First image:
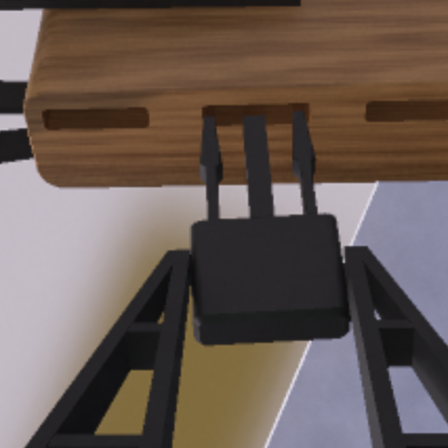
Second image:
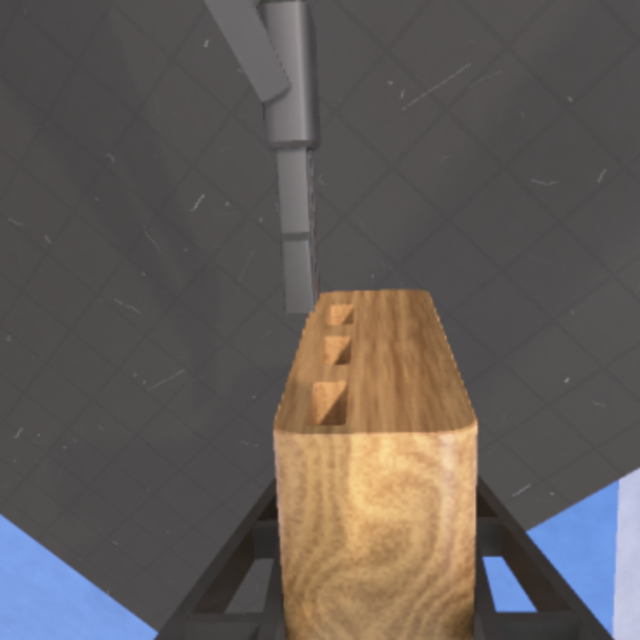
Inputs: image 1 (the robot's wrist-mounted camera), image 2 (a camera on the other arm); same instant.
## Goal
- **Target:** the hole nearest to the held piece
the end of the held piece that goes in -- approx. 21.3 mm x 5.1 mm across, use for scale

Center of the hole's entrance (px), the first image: (256, 114)
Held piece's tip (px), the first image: (253, 123)
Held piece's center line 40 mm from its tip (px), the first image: (268, 286)
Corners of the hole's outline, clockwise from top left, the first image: (201, 105), (311, 102), (310, 123), (203, 126)
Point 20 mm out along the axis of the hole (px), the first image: (257, 187)
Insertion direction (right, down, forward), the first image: [0.04, -0.75, 0.66]
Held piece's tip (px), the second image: (303, 305)
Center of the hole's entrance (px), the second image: (336, 349)
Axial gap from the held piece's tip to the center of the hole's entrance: 9 mm
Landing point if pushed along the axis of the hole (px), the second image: (305, 351)
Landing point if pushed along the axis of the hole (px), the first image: (253, 93)
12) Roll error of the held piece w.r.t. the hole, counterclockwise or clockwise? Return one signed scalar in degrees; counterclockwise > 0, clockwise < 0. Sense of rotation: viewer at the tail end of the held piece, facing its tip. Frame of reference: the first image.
0
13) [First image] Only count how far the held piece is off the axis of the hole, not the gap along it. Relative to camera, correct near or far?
Far
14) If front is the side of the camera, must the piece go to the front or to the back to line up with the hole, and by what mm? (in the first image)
To the back, 6 mm.
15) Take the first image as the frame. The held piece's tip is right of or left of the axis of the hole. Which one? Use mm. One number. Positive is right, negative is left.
-1
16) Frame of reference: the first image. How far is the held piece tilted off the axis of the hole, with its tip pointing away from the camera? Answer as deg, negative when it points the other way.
1
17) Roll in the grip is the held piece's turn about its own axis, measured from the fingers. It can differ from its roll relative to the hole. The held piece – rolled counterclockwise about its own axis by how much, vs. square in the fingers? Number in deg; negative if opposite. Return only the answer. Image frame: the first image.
0
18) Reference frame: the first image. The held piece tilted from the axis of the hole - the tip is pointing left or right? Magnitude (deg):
Left, 3 degrees
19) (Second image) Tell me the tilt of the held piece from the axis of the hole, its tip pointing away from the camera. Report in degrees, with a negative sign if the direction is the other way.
-3
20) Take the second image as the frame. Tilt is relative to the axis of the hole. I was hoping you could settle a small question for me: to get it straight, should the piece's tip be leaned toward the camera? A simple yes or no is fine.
No
